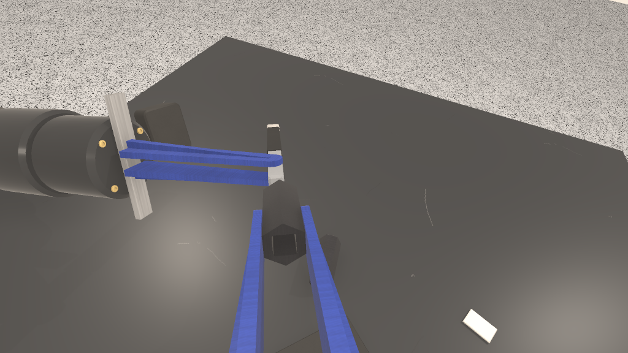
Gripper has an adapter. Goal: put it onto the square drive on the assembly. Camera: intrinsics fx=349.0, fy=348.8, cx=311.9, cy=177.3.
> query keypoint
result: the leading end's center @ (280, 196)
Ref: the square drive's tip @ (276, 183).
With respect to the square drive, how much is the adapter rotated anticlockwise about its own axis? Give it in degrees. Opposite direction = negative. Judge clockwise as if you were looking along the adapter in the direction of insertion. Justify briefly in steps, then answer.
Across its leading end, its midline runs from (264, 198) to (297, 195)
Matched to the square drive, that would run from (264, 198) to (297, 195)
So it's rolled about 0°
So: 0
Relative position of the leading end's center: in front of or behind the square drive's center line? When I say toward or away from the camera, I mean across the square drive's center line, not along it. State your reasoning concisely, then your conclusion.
Leading end at (280, 196), square drive at (276, 183)
Gap along the axis ≈ 22.7 mm
Pushed straight on, it lands at (279, 180)
Its miss has a component of 2.4 px toward the viewer
Scale that way ≈ 1.55 px/mm
Offset = 2.4 / 1.55 = 1.5 mm
So: In front
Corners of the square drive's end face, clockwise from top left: (269, 177), (282, 176), (283, 188), (270, 189)
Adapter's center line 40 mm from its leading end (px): (283, 235)
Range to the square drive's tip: 21.0 cm
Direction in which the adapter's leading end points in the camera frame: [-0.12, -0.37, 0.92]
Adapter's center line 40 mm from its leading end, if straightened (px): (283, 235)
